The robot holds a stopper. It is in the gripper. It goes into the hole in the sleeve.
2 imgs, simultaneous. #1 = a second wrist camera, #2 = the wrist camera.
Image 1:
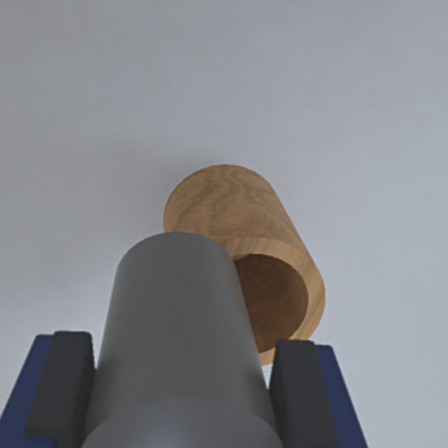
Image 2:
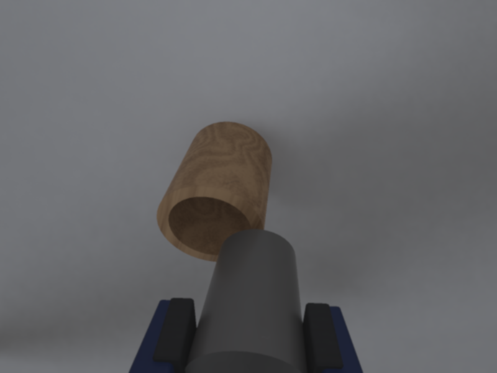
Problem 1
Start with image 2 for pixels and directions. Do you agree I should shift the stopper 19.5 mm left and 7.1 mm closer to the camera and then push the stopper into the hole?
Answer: No. Tilt the stopper's rear end 5° farther from the camera, pivoting on its leading end. Then make that move, and guide it straight in.
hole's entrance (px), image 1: (247, 306)
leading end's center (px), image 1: (176, 282)
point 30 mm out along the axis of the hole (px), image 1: (276, 407)
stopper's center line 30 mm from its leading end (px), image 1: (179, 394)
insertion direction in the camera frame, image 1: [-0.07, -0.35, 0.93]
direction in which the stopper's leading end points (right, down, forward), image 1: [-0.04, -0.43, 0.90]
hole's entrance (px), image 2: (209, 228)
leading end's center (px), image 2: (257, 257)
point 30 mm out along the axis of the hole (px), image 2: (186, 304)
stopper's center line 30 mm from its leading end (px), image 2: (250, 334)
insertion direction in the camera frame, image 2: [0.12, -0.63, 0.76]
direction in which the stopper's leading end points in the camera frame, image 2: [0.09, -0.56, 0.82]
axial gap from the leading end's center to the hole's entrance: 3.1 mm
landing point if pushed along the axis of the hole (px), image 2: (258, 251)
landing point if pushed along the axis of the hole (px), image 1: (175, 274)

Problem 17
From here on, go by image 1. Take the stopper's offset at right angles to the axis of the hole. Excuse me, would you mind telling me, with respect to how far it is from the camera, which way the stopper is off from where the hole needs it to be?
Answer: Too near the camera

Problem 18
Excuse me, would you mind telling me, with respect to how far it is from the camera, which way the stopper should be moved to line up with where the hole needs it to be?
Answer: Farther from the camera
